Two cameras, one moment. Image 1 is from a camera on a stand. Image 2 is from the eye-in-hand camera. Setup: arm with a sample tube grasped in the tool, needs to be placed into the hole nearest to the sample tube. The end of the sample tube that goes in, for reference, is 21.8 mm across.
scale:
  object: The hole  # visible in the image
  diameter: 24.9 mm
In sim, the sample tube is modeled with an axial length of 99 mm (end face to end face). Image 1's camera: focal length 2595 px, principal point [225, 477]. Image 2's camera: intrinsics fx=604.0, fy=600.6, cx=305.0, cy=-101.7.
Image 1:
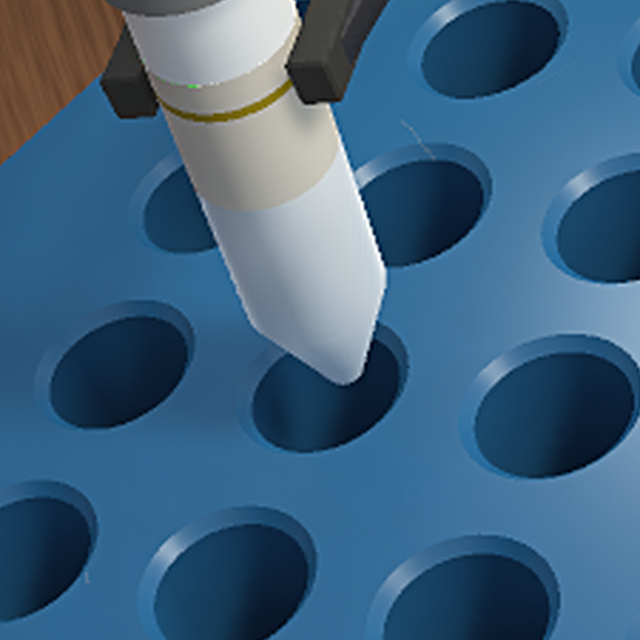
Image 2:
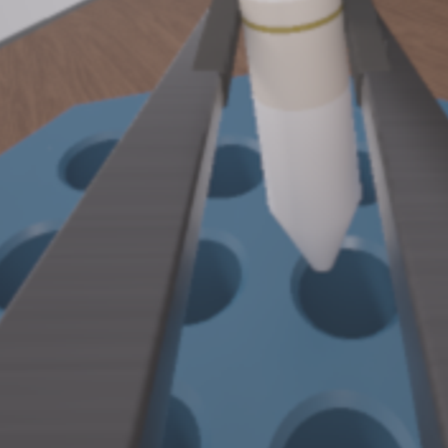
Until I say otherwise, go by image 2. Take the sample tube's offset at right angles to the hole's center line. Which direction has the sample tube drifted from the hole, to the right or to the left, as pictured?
It has drifted to the left.
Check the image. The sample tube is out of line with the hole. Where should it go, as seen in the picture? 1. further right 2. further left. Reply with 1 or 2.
1
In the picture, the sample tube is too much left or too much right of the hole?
Too much left
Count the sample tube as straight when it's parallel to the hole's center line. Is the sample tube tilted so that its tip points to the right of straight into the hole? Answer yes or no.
yes
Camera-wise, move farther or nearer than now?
Nearer
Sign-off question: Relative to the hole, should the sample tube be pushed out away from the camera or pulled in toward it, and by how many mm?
In toward the camera, 1.3 mm
